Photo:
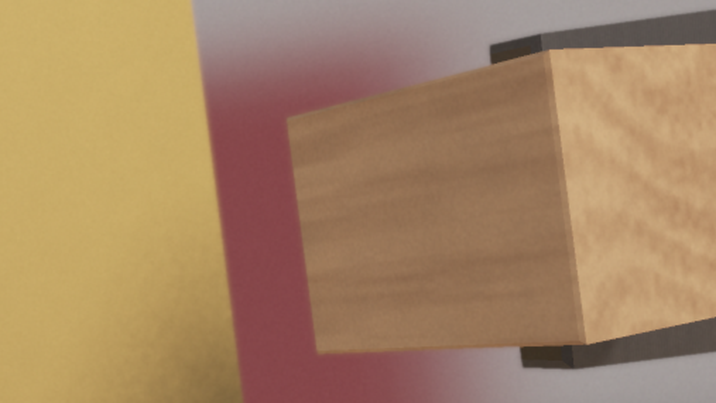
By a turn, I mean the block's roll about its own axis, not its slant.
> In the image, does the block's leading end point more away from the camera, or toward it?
toward
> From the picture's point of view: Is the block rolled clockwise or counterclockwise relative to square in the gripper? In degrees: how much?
2 deg counterclockwise
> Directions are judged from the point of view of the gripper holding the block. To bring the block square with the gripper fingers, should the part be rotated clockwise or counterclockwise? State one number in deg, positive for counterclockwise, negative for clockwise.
+2
